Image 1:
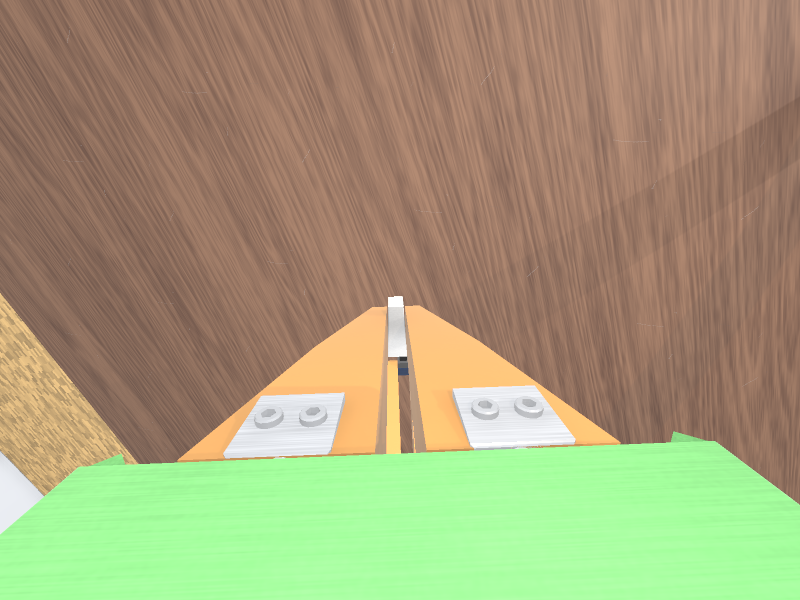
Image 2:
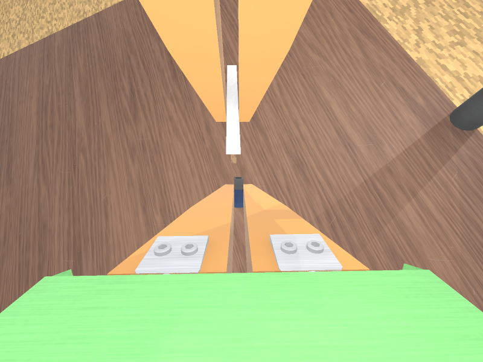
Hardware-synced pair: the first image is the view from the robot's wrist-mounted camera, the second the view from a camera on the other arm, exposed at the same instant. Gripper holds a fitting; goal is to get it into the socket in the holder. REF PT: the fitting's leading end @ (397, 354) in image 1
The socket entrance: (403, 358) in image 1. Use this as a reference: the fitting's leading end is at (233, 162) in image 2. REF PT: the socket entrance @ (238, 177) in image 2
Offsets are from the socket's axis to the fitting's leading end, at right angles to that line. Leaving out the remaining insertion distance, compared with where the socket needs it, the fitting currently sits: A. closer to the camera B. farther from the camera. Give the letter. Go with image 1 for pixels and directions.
A

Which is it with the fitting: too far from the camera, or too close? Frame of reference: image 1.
Too close to the camera, 1.8 mm.

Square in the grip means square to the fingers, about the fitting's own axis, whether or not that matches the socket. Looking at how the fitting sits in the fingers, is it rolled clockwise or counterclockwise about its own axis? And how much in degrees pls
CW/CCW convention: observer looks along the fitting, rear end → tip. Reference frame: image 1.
Unclear from this view: somewhere between 7° clockwise and 29° counterclockwise. I'd look again from closer, or from another side.

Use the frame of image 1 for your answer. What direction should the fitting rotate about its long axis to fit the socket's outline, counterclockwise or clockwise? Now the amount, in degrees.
Unclear from this view: somewhere between 10° clockwise and 27° counterclockwise. I'd look again from closer, or from another side.

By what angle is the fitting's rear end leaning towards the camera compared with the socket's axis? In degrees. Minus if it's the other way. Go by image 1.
2

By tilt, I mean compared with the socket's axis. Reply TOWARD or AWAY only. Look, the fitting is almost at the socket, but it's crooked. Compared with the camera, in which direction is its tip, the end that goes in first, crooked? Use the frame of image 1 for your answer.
AWAY
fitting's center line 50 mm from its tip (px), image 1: (396, 313)
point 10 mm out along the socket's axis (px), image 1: (403, 352)
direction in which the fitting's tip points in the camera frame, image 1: [0.00, 0.48, 0.88]
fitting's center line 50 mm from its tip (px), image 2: (232, 85)
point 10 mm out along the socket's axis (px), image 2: (238, 164)
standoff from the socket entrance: 12.0 mm
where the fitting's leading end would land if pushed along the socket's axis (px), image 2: (234, 178)
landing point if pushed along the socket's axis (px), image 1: (397, 361)

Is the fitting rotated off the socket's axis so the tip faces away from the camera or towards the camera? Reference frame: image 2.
away

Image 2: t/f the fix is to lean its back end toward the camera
false
